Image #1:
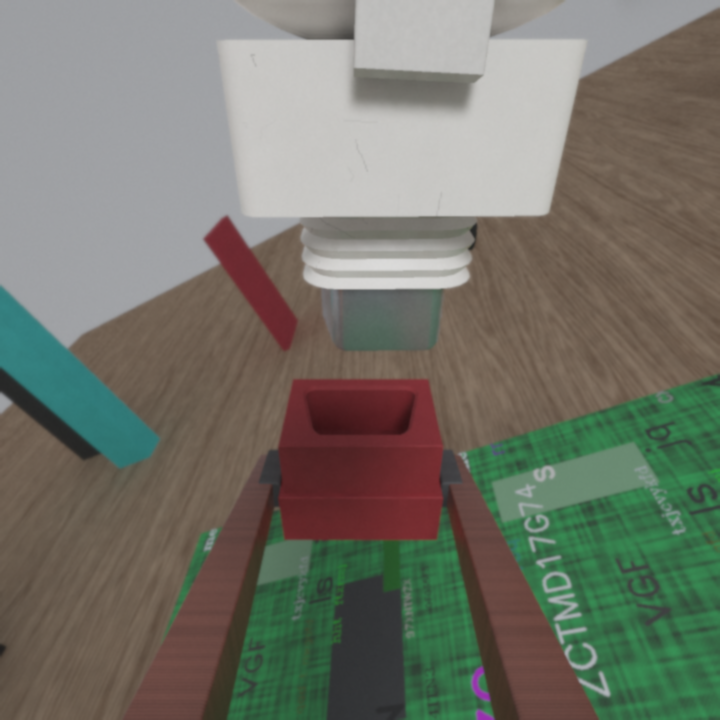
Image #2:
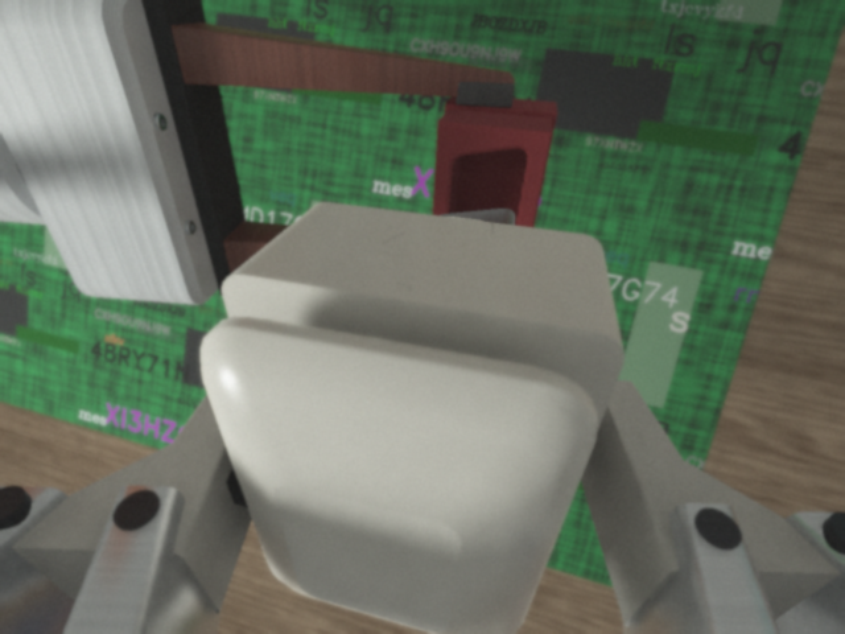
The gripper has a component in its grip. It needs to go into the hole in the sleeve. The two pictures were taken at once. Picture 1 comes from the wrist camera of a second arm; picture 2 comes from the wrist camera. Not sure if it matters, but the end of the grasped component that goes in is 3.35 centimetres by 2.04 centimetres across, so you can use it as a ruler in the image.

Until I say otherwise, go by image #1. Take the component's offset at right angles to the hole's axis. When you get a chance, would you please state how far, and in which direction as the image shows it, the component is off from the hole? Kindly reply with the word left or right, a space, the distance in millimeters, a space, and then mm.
right 6.2 mm
